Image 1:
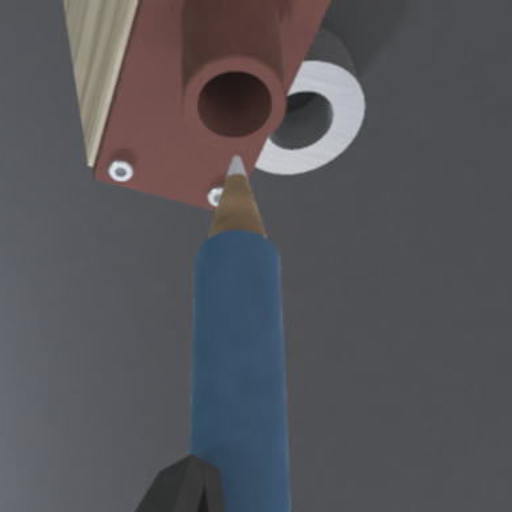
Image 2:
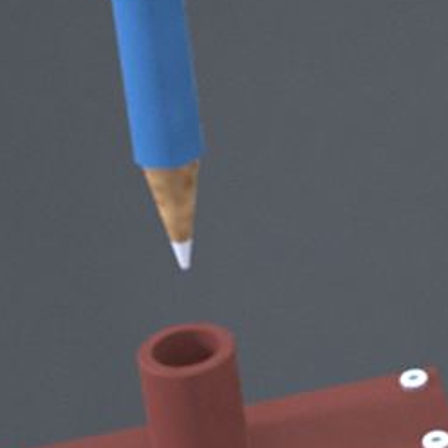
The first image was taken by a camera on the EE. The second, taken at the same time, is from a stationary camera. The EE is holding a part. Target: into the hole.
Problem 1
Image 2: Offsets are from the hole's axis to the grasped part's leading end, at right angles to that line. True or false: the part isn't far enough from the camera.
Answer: False
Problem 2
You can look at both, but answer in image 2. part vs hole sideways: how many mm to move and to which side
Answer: 2.3 mm, left
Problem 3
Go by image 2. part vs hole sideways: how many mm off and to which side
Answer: 2.3 mm, right
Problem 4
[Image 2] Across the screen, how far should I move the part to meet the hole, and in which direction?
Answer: 2.3 mm to the left
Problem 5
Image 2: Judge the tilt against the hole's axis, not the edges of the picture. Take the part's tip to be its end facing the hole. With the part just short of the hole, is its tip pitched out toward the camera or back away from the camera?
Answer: Out toward the camera
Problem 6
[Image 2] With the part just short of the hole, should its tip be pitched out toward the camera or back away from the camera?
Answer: Back away from the camera
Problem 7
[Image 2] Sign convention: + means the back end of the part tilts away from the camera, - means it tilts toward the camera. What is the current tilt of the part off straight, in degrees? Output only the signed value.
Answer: +3
